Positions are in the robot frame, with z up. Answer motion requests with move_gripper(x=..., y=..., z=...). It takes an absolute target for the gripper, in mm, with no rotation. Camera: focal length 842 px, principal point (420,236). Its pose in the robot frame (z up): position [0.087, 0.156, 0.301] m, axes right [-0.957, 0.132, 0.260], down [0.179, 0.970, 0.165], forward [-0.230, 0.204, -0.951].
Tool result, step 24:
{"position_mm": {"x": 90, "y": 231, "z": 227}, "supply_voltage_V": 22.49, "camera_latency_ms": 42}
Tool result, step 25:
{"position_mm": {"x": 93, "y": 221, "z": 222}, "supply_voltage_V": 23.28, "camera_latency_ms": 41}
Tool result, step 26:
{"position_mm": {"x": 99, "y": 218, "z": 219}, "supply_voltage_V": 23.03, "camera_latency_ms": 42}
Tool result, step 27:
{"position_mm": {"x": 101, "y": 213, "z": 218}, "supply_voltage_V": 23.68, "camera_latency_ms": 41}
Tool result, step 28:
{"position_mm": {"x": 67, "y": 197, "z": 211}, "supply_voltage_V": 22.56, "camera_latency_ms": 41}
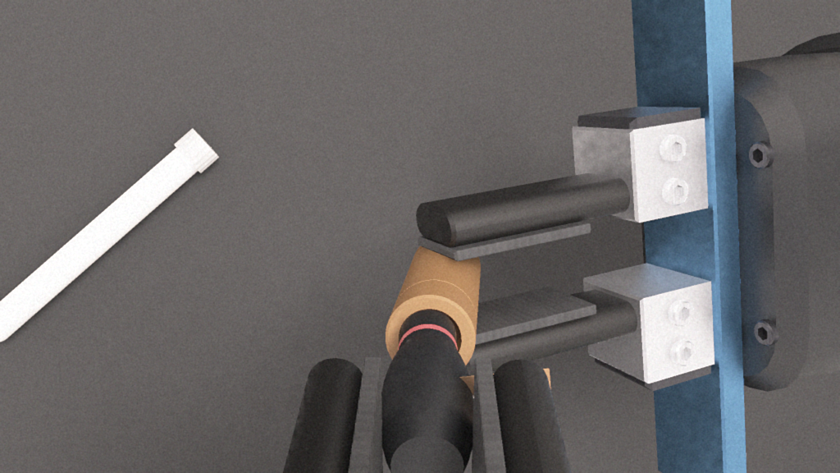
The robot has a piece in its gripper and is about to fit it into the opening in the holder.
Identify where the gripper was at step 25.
{"x": 93, "y": 221, "z": 222}

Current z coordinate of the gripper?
211

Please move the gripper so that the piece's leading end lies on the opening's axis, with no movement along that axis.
move_gripper(x=67, y=199, z=211)
